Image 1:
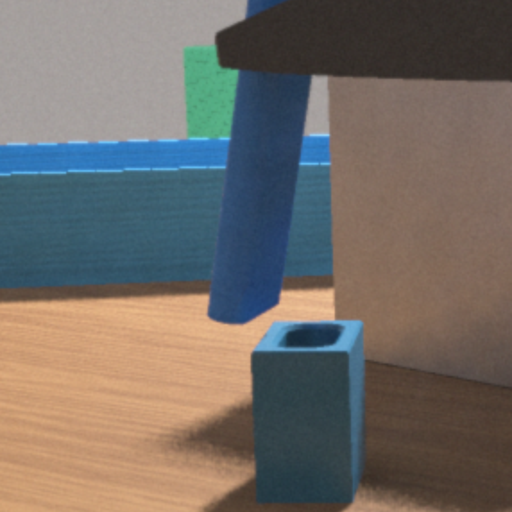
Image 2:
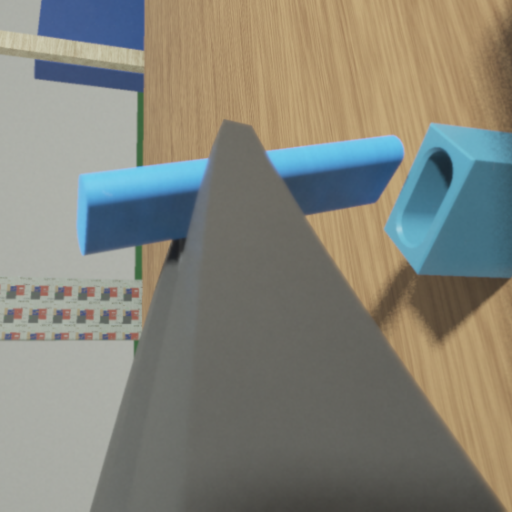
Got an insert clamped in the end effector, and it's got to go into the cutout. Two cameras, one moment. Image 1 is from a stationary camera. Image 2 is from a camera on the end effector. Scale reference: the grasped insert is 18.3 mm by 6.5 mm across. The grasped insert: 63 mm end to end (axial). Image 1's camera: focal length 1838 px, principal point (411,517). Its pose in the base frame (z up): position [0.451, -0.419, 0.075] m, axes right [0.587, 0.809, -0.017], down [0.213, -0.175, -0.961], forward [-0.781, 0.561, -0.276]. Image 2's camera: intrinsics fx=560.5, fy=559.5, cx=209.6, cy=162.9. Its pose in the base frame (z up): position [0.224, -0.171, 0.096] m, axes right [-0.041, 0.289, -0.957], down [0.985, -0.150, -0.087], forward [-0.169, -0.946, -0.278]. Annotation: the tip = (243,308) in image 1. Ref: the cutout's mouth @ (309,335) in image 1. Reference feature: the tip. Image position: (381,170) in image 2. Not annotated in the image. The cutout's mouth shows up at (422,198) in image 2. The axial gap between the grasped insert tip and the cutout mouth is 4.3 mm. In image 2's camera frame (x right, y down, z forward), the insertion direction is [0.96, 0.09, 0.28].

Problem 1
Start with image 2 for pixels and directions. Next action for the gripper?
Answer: Tilt the insert's tail end 11.7° toward the top of the picture and 6.1° away from the viewer, pivoting on its tip. Twist it 15.7° anticlockwise, as seen from its tail end. Shift the insert 5 mm toward the bottom of the picture and 9 mm toward the viewer. Then slide it straight in.
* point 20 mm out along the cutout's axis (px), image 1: (304,206)
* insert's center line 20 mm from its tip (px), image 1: (260,184)
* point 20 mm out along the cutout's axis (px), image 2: (333,191)
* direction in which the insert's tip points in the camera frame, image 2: [0.92, -0.12, 0.37]
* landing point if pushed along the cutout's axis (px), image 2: (398,172)
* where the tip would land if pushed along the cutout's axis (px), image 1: (245,335)
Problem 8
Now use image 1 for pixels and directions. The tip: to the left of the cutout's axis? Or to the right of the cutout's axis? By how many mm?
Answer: 10 mm left
